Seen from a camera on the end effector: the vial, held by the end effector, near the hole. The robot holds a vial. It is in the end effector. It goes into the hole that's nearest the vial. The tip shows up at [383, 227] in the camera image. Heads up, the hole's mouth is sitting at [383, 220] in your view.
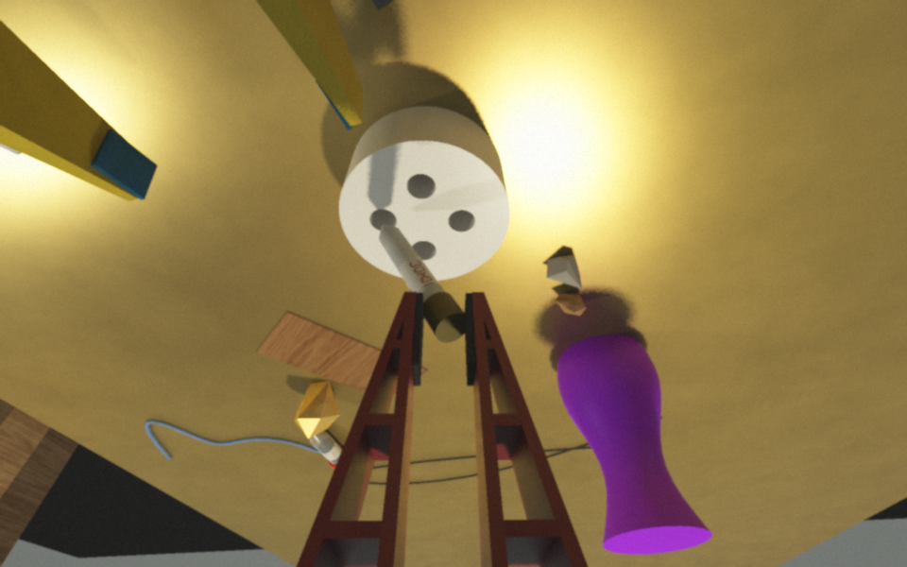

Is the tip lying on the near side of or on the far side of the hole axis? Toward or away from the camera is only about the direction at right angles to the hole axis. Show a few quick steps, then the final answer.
Tip at [383, 227], hole at [383, 220]
Gap along the axis ≈ 8.4 mm
Pushed straight in, it lands at [385, 215]
Its miss has a component of 5.0 px to the near side
Scale that way ≈ 1.73 px/mm
Offset = 5.0 / 1.73 = 2.9 mm
So: near side
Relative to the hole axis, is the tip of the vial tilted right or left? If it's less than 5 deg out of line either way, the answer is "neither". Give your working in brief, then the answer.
Tip at [383, 227]
50 mm back along its center line: [425, 288]
If it were straight, that would be at [369, 311]
The difference has a component of 51.2 px right
At about 2.78 px/mm, that's 51.2 / 2.78 = 18.4 mm
Its rear end leans asin(18.4 / 50) = 22° that way, so its tip points left
So: left
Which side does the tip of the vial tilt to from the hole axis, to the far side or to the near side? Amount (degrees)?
far side, 14 deg
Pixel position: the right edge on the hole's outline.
[396, 223]
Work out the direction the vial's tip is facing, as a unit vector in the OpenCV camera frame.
[-0.42, -0.55, 0.72]
